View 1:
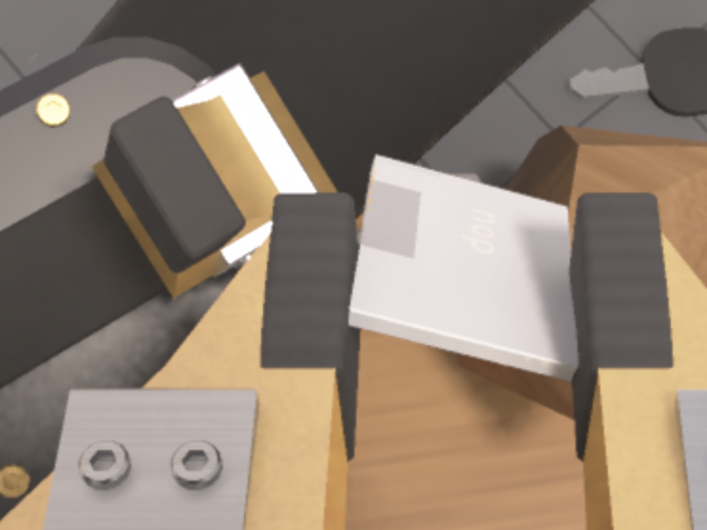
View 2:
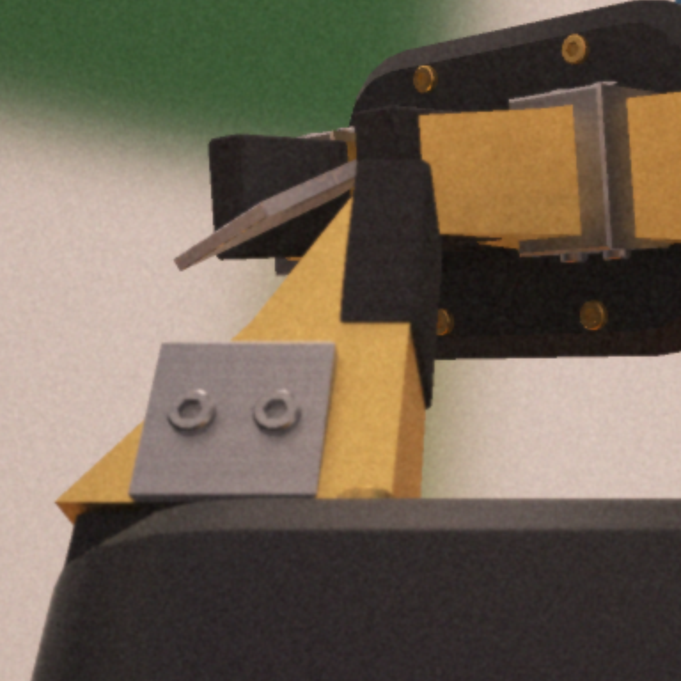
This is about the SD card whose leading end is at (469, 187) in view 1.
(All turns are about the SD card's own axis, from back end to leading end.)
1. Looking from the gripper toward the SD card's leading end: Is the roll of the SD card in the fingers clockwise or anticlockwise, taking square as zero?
Clockwise
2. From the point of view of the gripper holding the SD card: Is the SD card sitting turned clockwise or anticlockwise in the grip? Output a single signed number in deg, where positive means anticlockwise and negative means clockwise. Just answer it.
-16
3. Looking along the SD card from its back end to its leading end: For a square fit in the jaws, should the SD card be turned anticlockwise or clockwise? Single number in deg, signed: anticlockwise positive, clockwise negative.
16
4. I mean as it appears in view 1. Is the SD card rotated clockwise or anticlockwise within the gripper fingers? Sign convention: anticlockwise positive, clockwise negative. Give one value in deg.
-16
